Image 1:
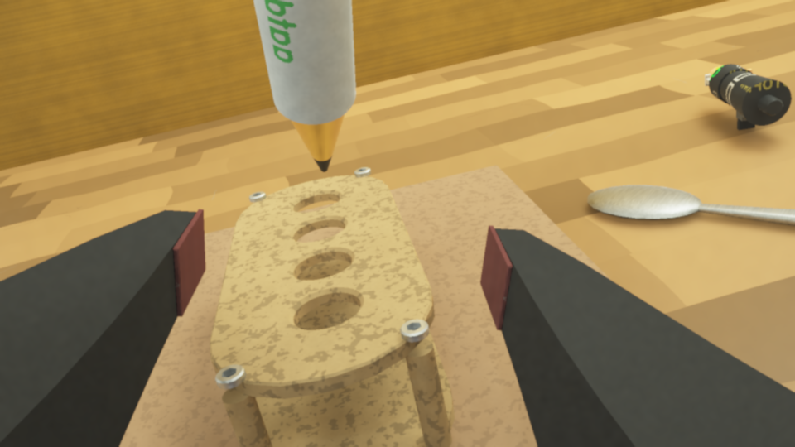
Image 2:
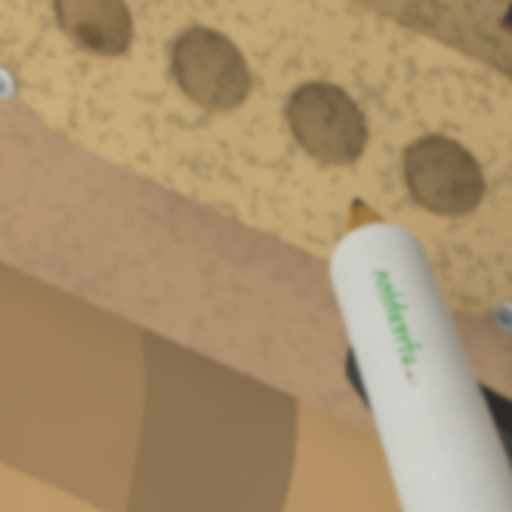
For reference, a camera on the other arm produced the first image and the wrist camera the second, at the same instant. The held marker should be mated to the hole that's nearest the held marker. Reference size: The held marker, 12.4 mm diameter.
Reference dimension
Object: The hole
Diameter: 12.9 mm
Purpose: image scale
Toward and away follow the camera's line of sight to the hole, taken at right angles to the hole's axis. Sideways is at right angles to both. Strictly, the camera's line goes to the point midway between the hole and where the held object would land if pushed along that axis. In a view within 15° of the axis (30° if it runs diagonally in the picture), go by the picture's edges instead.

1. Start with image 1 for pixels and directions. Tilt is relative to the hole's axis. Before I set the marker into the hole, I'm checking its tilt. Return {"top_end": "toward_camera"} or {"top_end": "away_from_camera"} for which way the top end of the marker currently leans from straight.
{"top_end": "toward_camera"}

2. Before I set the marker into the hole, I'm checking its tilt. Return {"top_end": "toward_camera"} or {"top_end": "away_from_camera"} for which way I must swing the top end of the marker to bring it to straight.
{"top_end": "away_from_camera"}

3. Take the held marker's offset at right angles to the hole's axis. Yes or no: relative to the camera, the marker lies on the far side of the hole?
Yes

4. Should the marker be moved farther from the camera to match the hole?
No

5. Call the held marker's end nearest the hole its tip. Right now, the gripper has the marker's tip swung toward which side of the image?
Left

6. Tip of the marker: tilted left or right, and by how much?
Left by 4°
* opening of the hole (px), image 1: [326, 307]
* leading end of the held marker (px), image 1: [324, 169]
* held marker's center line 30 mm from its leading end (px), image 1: [307, 32]
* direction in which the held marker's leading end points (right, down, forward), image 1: [-0.02, 0.55, 0.83]
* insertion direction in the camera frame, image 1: [0.19, 0.90, 0.40]
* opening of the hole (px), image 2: [441, 180]
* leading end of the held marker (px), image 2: [356, 201]
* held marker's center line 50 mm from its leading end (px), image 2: [426, 400]
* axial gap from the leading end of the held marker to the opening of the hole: 25.4 mm
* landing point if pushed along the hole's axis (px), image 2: [432, 137]
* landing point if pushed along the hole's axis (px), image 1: [355, 292]
